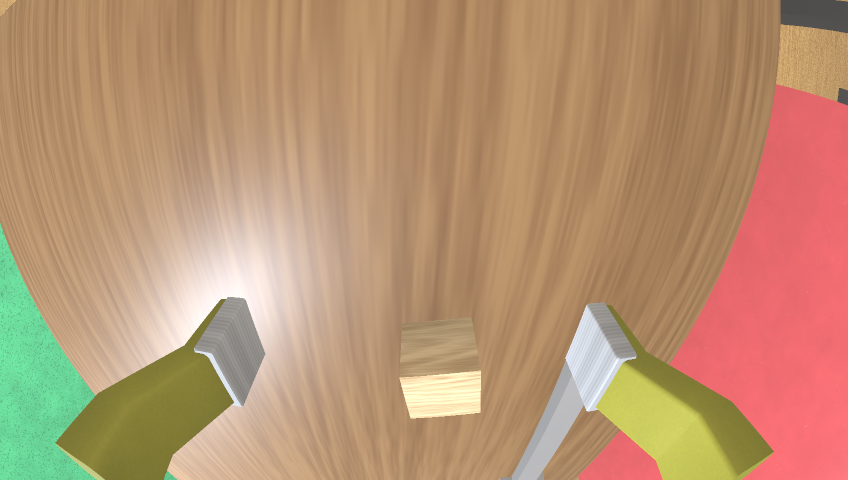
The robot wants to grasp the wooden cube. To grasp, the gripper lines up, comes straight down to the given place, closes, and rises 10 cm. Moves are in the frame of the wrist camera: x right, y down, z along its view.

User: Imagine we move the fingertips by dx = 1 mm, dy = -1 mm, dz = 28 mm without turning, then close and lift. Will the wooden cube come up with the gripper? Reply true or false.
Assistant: false

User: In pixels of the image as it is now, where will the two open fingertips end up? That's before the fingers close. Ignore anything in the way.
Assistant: (291, 307) and (549, 311)

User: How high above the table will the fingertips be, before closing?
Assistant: 12 mm
